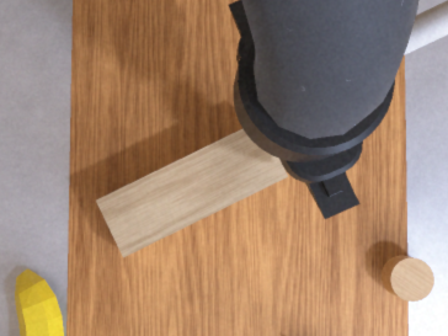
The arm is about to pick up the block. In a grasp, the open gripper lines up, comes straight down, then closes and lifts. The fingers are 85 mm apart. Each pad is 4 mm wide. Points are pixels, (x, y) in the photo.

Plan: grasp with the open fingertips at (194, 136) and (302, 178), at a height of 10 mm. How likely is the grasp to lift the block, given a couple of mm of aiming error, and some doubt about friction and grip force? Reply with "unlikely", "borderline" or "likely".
borderline
